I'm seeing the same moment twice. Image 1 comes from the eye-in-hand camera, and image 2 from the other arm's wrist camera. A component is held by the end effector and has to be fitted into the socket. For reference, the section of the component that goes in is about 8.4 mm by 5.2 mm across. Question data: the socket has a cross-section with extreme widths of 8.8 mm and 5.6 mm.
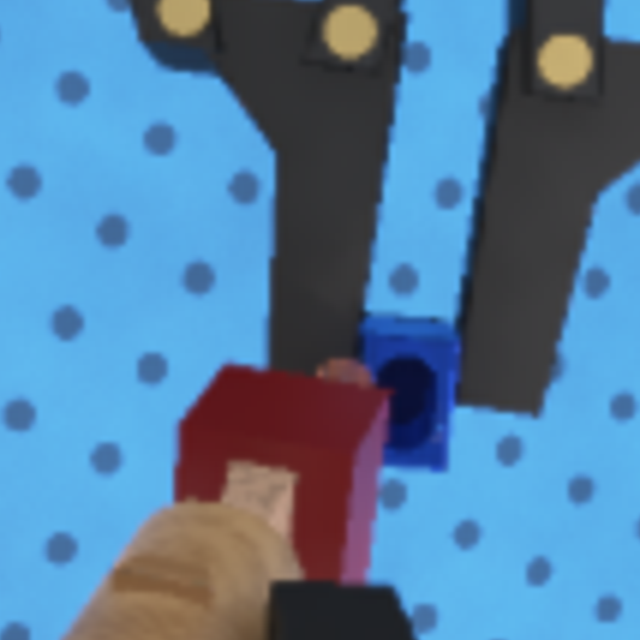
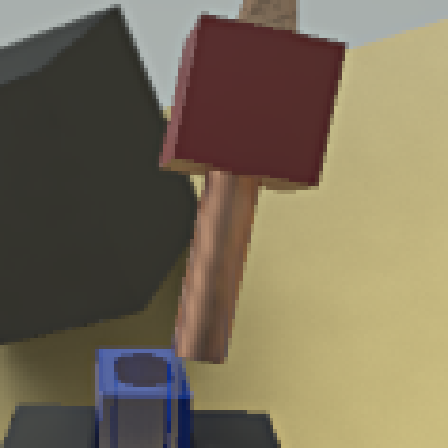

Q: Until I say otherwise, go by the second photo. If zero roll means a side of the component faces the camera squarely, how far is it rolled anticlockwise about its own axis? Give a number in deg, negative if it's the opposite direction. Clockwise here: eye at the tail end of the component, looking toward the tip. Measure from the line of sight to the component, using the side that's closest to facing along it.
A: 6

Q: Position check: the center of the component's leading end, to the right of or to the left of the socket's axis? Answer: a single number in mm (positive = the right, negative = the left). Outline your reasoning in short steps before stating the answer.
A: Tip at [197, 357], socket at [142, 369]
Gap along the axis ≈ 1.3 mm
Pushed straight in, it lands at [197, 369]
Its miss has a component of 54.3 px to the right
Scale that way ≈ 10.06 px/mm
Offset = 54.3 / 10.06 = 5.4 mm
=> 5.4

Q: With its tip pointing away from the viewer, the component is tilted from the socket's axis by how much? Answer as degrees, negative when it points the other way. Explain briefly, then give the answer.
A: If it were straight, the component would be seen about 68° from end-on
It's seen about 85° from end-on
Its tail end leans 85 - 68 = 17° away from the viewer, so its tip points toward the viewer
=> -17

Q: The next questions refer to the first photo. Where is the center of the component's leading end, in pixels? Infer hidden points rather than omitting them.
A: [344, 400]

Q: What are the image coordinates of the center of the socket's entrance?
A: [404, 403]

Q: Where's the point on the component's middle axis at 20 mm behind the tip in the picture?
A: [291, 490]

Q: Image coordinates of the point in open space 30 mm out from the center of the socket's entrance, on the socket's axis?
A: [411, 452]

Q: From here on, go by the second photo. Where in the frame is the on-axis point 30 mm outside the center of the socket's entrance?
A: [152, 63]

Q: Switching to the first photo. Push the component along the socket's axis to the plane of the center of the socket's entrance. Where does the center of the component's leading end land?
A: [344, 398]
